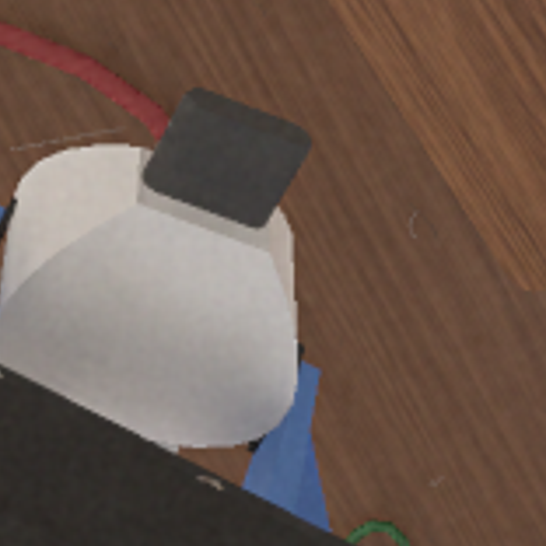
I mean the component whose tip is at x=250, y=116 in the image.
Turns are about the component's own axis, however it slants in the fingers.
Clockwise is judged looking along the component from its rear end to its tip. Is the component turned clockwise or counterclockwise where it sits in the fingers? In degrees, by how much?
clockwise, 12°
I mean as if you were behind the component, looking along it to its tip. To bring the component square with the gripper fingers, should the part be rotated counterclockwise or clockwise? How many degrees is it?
counterclockwise, 12°
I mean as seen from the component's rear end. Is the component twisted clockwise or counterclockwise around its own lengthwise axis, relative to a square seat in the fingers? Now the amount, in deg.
clockwise, 12°
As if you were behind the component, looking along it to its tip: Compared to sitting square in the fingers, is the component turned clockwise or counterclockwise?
clockwise
